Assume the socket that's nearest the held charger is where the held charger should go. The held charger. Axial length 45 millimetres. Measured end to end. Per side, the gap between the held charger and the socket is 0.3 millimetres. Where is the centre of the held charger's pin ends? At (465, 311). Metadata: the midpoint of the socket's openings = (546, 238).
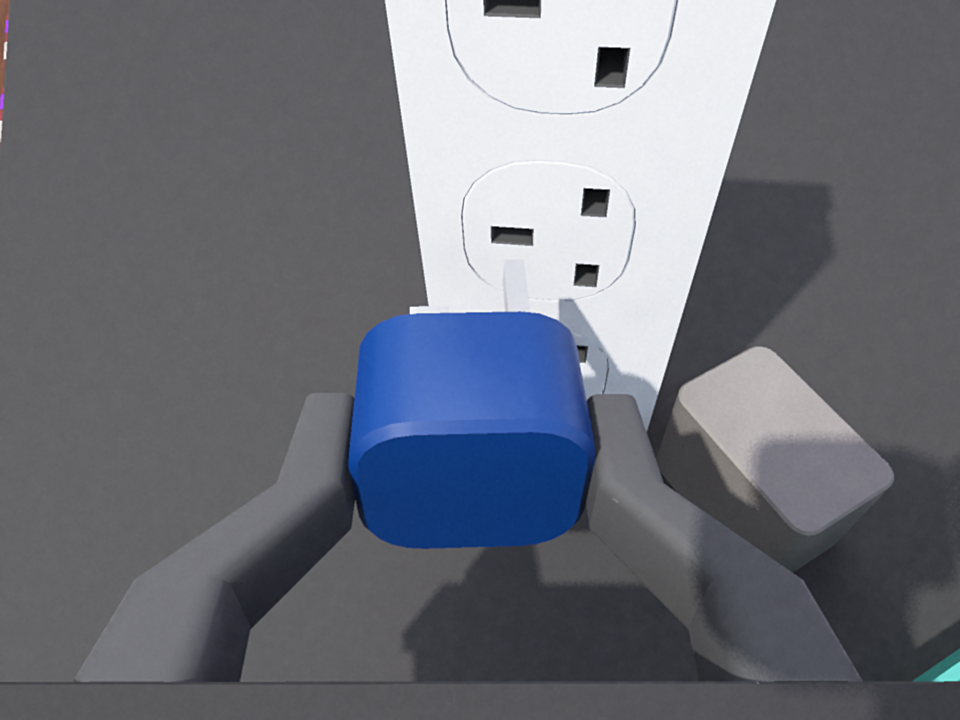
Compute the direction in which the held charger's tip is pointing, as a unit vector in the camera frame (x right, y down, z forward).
[-0.04, -0.73, 0.68]
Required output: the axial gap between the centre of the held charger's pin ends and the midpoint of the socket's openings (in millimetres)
18
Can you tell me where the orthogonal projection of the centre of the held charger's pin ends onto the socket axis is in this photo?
(539, 301)
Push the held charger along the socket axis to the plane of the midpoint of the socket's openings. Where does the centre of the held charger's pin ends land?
(476, 249)
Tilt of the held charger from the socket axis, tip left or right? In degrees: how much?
9.0° left
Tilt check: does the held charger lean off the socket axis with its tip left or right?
left
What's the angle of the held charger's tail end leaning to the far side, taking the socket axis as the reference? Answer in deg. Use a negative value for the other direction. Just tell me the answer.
-8.5
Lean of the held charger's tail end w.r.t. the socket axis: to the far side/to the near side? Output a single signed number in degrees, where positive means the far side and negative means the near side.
-8.5
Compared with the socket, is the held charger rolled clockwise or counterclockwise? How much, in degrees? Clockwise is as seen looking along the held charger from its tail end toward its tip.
2.3° clockwise
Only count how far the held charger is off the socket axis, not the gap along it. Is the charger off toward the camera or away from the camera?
away from the camera
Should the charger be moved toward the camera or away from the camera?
toward the camera
